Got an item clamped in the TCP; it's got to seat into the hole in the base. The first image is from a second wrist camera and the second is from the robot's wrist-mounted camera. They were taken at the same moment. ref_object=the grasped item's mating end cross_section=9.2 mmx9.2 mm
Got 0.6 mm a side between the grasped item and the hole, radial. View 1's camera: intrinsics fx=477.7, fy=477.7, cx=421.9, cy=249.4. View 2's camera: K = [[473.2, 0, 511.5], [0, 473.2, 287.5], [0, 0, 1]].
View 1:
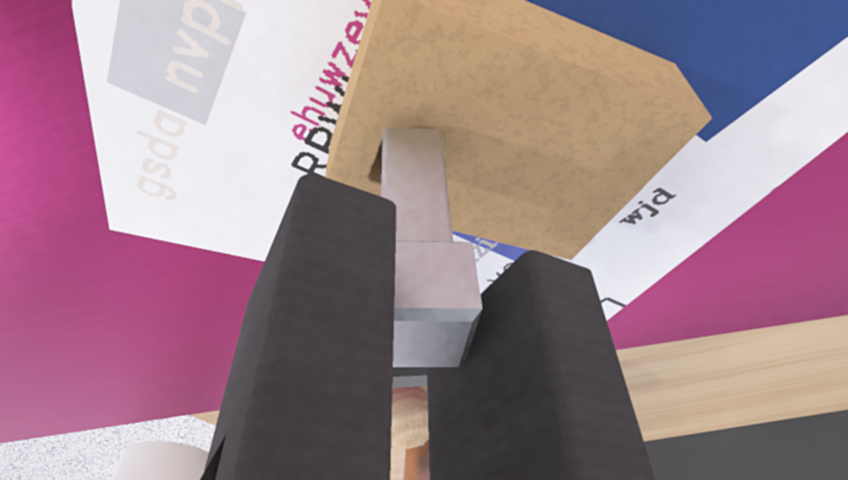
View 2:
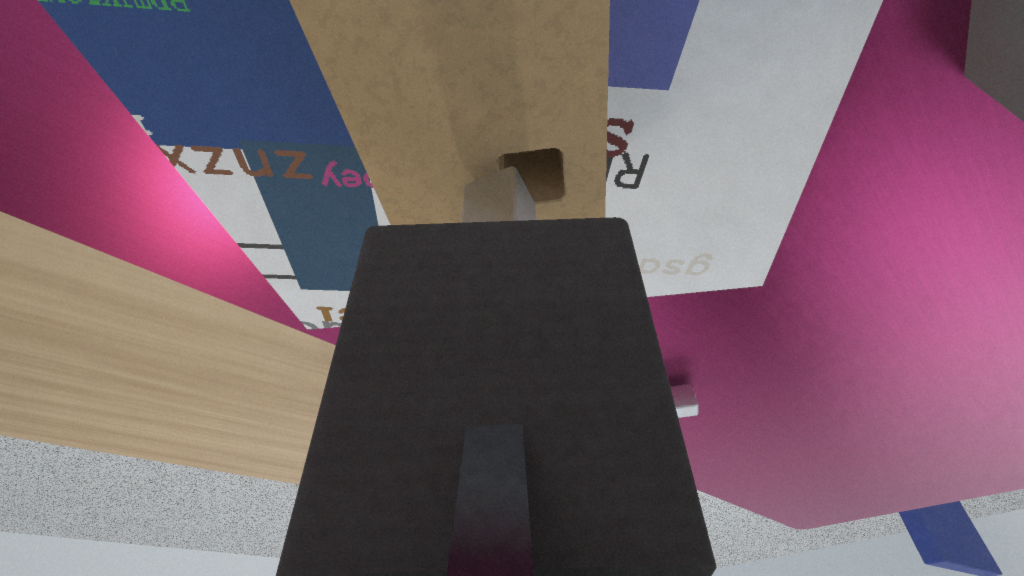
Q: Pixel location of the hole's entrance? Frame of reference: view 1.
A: (404, 167)
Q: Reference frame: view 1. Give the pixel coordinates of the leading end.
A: (411, 150)
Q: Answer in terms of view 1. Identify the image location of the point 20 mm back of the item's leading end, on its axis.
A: (414, 245)
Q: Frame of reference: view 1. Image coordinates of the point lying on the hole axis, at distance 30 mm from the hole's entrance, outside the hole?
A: (402, 315)
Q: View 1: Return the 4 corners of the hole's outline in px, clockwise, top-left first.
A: (384, 135), (443, 152), (421, 195), (366, 180)
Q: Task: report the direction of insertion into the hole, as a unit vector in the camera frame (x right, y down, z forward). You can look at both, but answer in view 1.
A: [-0.02, -0.77, 0.64]
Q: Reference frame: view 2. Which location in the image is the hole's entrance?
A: (532, 178)
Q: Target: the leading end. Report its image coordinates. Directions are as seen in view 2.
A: (500, 194)
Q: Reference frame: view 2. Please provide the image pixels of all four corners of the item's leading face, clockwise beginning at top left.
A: (466, 184), (512, 166), (532, 204), (489, 220)
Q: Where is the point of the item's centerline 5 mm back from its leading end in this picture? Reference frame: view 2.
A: (500, 214)
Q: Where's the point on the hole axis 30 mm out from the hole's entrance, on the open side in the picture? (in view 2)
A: (543, 328)
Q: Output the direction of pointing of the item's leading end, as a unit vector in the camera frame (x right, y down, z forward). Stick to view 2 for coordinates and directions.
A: [-0.02, -0.75, 0.66]
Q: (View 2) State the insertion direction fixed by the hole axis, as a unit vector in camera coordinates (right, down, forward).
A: [-0.02, -0.77, 0.64]
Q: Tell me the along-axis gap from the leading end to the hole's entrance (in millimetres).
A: 2.2
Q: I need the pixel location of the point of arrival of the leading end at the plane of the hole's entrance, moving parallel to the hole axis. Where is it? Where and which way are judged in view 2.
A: (500, 186)
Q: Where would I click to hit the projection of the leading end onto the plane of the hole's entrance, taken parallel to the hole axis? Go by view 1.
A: (410, 141)
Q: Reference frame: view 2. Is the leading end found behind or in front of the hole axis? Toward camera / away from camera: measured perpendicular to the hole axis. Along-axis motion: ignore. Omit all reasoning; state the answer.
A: Behind
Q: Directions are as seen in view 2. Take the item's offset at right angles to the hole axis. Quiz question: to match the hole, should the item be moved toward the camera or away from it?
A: Toward it
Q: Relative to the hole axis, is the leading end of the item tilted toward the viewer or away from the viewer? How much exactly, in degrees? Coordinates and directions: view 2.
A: 1 degree away
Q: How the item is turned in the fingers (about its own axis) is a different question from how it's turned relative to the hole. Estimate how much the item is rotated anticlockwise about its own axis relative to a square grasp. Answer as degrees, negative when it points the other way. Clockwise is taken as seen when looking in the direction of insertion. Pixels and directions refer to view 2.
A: +23
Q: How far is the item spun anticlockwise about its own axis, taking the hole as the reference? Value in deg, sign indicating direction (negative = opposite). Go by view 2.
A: +17
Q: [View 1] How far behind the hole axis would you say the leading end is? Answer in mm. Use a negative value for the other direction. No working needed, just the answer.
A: -5.4
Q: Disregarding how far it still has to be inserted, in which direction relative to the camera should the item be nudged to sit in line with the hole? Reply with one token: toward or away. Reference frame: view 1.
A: away
